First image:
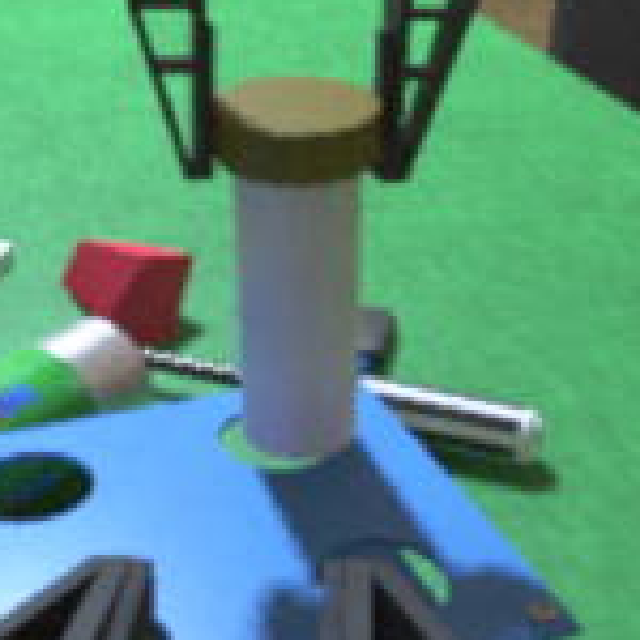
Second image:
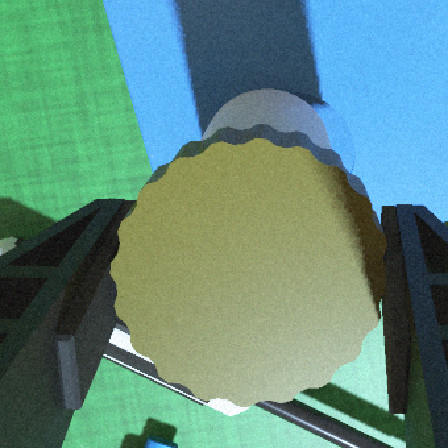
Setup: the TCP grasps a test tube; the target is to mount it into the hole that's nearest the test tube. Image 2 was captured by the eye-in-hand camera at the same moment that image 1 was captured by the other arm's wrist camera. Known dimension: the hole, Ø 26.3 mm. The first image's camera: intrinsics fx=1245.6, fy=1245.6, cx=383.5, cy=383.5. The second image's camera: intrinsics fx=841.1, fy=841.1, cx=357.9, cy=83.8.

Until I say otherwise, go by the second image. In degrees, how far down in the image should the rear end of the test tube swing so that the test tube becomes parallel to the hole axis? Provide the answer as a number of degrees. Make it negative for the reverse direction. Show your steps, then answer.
Tip at [267, 150]
50 mm back along its center line: [259, 216]
If it were straight, that would be at [246, 232]
The difference has a component of 15.9 px up in the image
At about 6.6 px/mm, that's 15.9 / 6.6 = 2.4 mm
Its rear end leans asin(2.4 / 50) = 3° that way, so its tip points down in the image
So: 3

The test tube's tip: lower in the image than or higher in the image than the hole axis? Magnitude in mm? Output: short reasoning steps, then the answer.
Tip at [267, 150], hole at [291, 154]
Gap along the axis ≈ 2.4 mm
Pushed straight in, it lands at [267, 147]
Its miss has a component of 7.0 px up in the image
Scale that way ≈ 4.7 px/mm
Offset = 7.0 / 4.7 = 1.5 mm
So: 1.5 mm higher

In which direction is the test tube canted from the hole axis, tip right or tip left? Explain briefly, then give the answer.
Tip at [267, 150]
50 mm back along its center line: [259, 216]
If it were straight, that would be at [246, 232]
The difference has a component of 13.1 px right
At about 6.9 px/mm, that's 13.1 / 6.9 = 1.9 mm
Its rear end leans asin(1.9 / 50) = 2° that way, so its tip points left
So: left

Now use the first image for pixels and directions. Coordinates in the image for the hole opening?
[276, 436]

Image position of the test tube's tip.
[299, 429]

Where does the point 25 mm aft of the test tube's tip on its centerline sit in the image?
[298, 332]

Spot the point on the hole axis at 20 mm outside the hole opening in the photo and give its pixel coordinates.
[278, 357]

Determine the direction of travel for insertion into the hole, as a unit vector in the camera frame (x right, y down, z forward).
[-0.06, 0.87, 0.50]

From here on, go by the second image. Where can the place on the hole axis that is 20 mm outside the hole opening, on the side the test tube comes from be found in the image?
[288, 180]

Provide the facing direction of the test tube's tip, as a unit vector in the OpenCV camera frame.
[-0.08, -0.11, 0.99]

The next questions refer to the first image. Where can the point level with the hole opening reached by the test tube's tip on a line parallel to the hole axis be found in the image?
[299, 438]
